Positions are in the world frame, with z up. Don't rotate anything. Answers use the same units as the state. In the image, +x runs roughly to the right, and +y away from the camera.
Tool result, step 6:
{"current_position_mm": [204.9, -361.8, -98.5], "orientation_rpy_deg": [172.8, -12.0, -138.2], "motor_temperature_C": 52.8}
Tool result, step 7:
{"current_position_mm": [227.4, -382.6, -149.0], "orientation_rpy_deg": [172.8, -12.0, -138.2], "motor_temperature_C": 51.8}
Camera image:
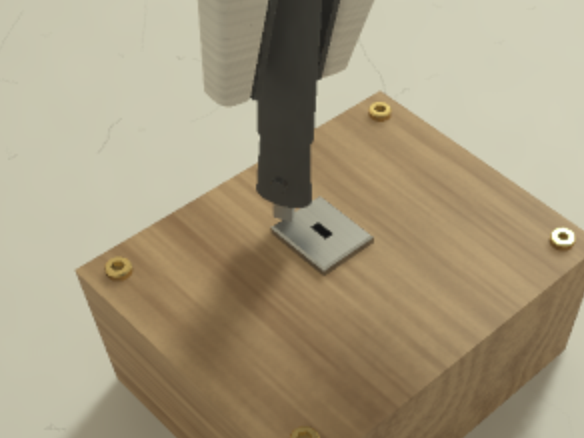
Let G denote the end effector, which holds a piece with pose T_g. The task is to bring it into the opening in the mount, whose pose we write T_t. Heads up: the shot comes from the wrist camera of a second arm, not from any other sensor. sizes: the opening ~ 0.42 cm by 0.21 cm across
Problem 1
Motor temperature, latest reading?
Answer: 51.8 C

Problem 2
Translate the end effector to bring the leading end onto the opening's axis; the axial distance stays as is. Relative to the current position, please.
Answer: [6.9, -3.3, 0.0]

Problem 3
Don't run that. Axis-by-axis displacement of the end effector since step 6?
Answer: [22.5, -20.8, -50.5]

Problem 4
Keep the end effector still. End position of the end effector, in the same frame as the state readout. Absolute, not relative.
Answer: [227.4, -382.6, -149.0]
